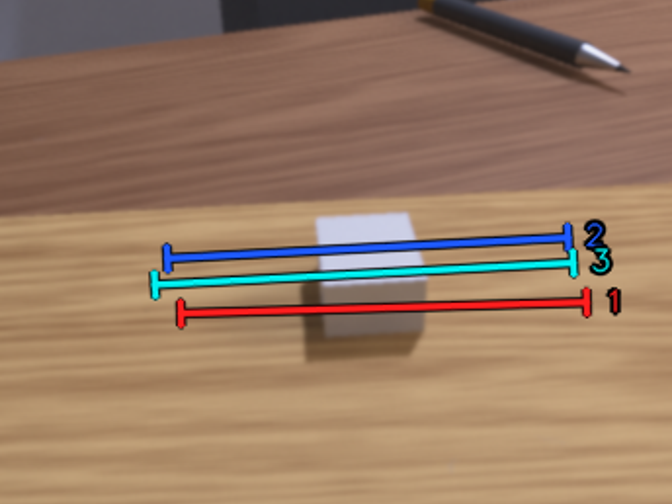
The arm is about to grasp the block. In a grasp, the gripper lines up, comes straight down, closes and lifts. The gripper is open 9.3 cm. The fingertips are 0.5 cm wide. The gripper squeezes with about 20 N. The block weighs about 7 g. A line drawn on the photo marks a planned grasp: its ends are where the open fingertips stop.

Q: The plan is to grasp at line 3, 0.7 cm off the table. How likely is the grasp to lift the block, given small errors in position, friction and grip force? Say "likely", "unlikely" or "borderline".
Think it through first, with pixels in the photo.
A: Open fingertips: (154, 284) and (573, 262)
Way in: clear.
The fingers overlap it by 0.6 cm from their tips.
Width at the pads: 2.0 cm
Once gripped, the pads press on it head-on.
Weight: about 7 g
Center of mass: (368, 272), 0.1 cm horizontally from the middle of where it's gripped
The pads can hold that.
Answer: likely
